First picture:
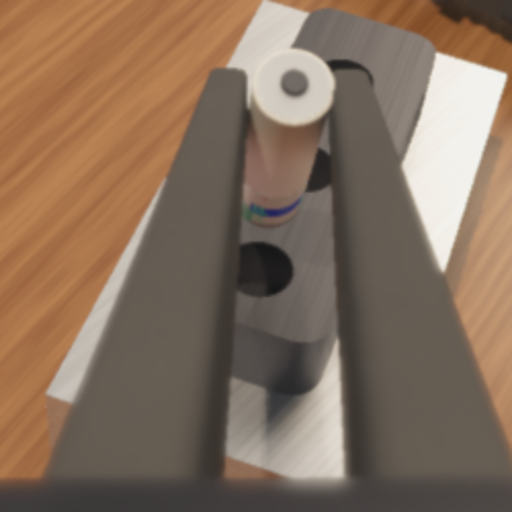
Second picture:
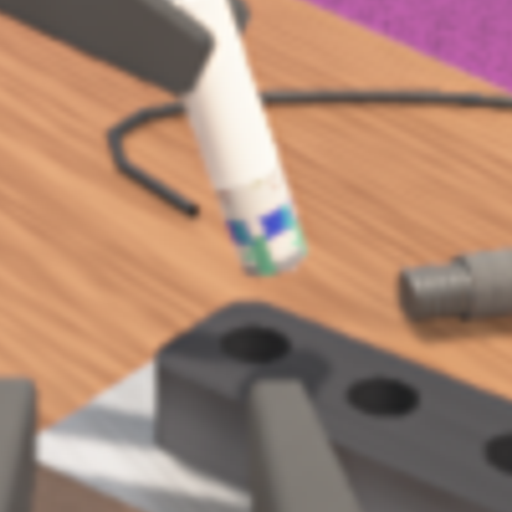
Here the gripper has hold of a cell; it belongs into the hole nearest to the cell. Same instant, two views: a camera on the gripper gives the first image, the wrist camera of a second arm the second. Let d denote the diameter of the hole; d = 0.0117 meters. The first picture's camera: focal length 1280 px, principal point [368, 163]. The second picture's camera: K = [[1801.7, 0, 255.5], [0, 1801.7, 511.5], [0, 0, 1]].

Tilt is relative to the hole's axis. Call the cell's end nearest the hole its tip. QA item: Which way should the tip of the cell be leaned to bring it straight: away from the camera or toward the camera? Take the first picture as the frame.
The tip should be leaned 21° toward the camera.
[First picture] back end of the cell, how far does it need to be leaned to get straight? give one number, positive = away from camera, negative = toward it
+21°
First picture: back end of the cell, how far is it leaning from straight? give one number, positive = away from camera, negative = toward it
-21°
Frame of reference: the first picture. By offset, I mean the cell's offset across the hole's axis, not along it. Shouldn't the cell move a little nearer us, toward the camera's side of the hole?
Yes
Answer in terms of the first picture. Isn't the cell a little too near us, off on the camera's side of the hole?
No
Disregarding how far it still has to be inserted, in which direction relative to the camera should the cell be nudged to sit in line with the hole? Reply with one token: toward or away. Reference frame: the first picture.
toward
